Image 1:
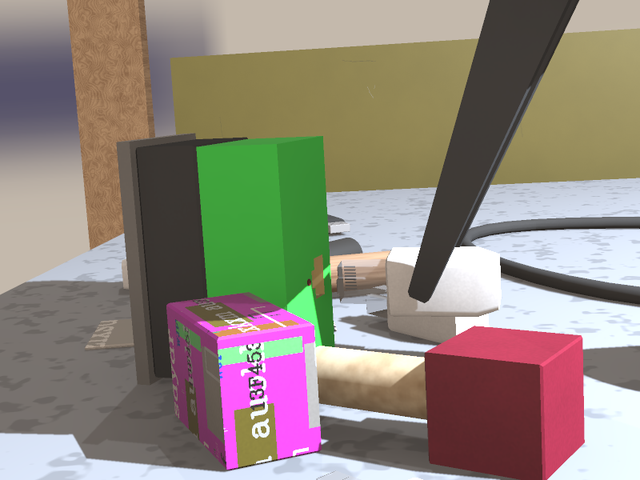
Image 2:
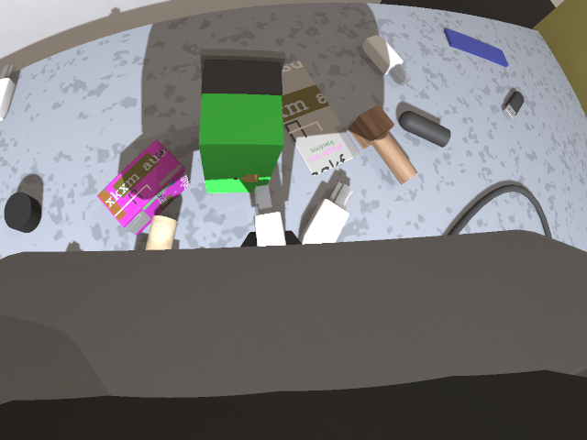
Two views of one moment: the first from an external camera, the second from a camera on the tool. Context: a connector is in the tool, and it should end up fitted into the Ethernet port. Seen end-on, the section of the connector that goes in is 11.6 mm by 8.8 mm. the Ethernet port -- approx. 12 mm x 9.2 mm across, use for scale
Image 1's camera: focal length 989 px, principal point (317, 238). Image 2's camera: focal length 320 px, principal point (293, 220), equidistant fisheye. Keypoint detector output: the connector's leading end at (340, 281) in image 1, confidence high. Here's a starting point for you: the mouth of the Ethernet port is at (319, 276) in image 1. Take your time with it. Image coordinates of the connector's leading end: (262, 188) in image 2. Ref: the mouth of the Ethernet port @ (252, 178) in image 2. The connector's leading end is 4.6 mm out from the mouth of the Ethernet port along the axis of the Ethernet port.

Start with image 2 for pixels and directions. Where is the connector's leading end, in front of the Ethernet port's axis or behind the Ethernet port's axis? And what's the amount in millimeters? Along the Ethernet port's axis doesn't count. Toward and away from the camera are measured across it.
3.1 mm behind
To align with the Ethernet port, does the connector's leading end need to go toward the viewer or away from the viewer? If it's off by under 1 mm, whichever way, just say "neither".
Toward
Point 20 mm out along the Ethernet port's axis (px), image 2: (253, 216)
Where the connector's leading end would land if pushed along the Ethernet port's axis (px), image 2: (262, 180)
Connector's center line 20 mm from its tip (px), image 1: (407, 281)
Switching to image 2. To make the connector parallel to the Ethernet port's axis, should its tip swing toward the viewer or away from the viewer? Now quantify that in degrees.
1.3° away
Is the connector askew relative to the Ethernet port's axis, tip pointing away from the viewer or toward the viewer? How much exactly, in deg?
1.3° toward
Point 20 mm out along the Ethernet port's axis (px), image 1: (384, 277)
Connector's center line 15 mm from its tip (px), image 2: (266, 216)
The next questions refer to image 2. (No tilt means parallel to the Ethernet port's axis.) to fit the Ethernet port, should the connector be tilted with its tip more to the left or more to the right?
right
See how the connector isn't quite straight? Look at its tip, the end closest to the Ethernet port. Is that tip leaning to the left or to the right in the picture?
Left
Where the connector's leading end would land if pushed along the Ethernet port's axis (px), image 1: (326, 281)
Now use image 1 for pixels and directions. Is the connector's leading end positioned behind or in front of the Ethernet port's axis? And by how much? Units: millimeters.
5.9 mm behind
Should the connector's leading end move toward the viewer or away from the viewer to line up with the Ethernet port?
Toward
